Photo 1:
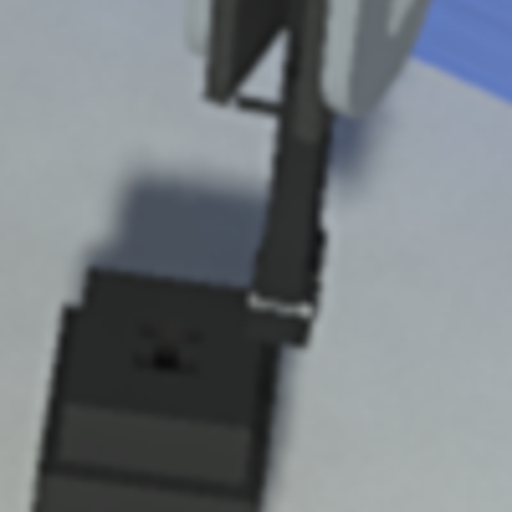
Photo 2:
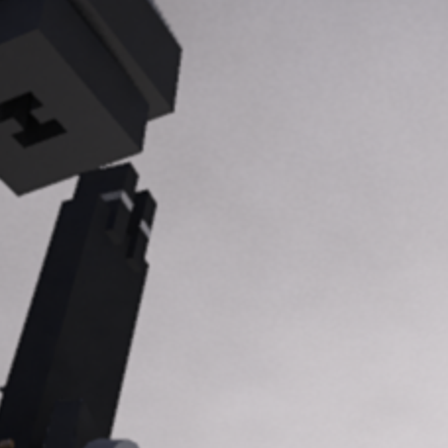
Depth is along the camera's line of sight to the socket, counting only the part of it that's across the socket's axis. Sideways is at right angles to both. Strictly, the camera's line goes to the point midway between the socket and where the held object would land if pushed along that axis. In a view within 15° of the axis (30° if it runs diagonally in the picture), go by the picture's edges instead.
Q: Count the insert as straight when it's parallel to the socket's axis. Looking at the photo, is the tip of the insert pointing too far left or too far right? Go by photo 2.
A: It's pointing too far right.
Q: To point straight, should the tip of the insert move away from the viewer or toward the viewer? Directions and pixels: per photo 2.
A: toward
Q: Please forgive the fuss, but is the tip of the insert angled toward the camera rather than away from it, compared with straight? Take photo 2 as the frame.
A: No
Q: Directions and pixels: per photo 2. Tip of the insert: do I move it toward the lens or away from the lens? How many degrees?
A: Toward the lens, 2.1°
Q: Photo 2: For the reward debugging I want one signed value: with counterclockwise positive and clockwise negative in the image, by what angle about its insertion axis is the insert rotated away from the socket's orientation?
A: -6.4°
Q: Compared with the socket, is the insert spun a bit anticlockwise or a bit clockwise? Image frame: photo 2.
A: clockwise
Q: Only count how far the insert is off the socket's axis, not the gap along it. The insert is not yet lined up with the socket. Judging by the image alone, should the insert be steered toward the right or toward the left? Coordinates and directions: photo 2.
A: Toward the left
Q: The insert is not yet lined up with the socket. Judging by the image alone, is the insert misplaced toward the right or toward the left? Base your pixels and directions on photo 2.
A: Toward the right
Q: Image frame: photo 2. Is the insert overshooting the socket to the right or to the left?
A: right
